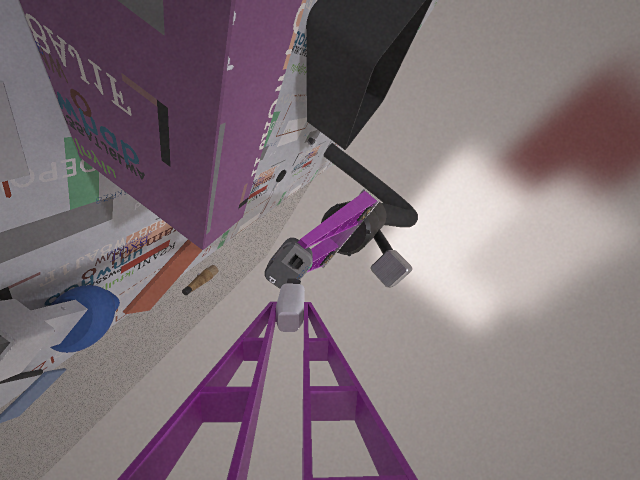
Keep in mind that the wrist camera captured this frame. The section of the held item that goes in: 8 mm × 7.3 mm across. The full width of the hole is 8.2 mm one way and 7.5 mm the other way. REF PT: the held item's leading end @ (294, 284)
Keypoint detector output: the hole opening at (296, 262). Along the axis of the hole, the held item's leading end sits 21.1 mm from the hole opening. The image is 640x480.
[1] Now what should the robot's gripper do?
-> Roll the held item 36° clockwise, as seen from its back end. Shift the held item 1 mm left and 5 mm to the near side. Then guide it straight in.
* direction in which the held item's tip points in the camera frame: [-0.03, -0.28, 0.96]
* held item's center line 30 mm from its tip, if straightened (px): (289, 314)
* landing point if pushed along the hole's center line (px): (296, 269)
